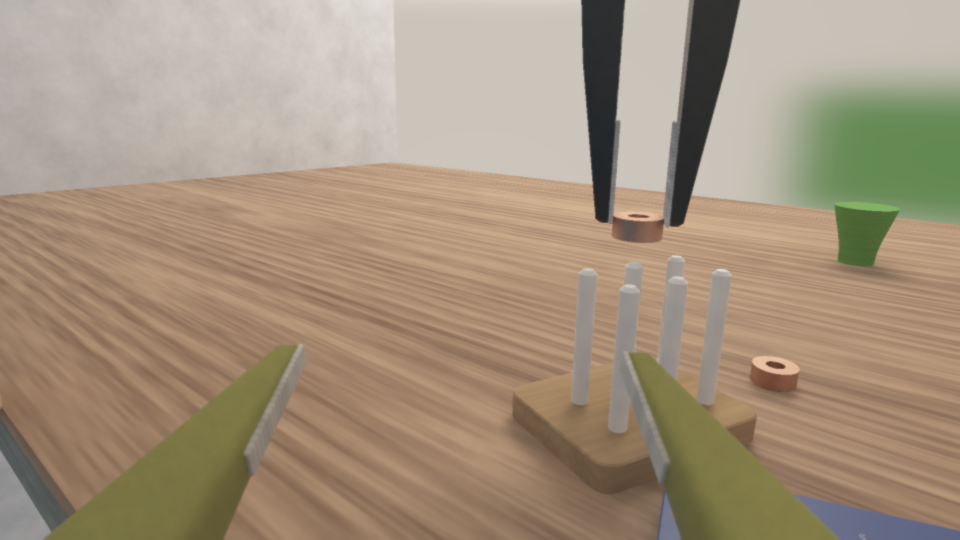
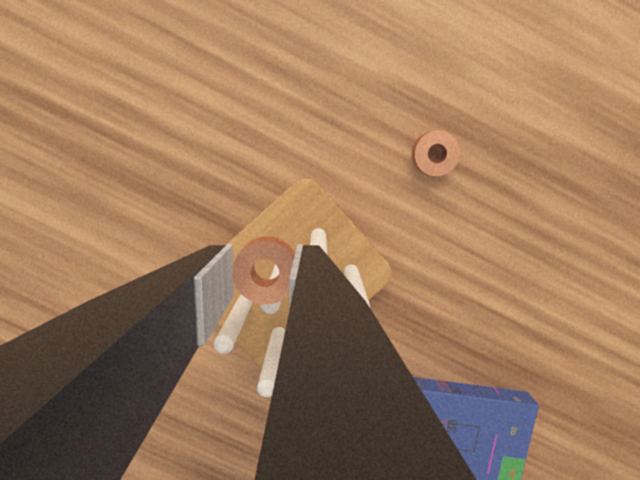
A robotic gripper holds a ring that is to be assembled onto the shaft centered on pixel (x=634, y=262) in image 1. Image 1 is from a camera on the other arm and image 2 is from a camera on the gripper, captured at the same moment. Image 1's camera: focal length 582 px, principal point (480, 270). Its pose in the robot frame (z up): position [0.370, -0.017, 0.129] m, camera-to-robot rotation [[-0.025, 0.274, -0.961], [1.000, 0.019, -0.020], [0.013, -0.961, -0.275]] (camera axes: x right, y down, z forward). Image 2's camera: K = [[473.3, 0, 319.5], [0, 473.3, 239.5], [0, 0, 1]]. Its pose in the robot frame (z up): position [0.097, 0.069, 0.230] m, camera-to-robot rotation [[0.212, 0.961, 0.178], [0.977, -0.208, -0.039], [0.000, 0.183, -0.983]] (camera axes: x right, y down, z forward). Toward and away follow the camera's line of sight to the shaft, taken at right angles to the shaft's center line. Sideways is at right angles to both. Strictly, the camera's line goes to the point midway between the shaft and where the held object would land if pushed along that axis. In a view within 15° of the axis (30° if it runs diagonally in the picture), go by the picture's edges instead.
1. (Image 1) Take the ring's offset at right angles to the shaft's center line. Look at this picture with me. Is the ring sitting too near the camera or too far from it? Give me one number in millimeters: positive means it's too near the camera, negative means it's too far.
-16 mm
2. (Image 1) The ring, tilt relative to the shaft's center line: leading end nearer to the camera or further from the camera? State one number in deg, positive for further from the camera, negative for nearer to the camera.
0
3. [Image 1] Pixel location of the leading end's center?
(636, 237)
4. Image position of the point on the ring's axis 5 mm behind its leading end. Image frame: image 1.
(637, 225)
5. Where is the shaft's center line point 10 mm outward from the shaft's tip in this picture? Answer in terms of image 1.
(636, 238)
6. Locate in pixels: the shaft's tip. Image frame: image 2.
(269, 305)
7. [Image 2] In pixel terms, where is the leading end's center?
(267, 266)
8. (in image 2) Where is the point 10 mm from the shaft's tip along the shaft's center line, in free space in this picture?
(266, 315)
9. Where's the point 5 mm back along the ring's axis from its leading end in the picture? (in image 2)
(266, 270)
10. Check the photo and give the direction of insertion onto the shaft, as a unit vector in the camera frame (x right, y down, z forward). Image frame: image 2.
[0.00, -0.18, 0.98]
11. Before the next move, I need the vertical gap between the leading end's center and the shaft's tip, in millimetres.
7
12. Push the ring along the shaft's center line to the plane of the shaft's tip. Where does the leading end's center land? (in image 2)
(270, 261)
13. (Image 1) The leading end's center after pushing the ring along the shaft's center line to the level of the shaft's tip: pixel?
(635, 253)
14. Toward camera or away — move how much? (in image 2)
15 mm away from the camera.
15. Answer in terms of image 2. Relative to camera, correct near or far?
Far
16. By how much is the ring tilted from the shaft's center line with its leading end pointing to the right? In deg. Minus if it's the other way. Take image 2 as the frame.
0
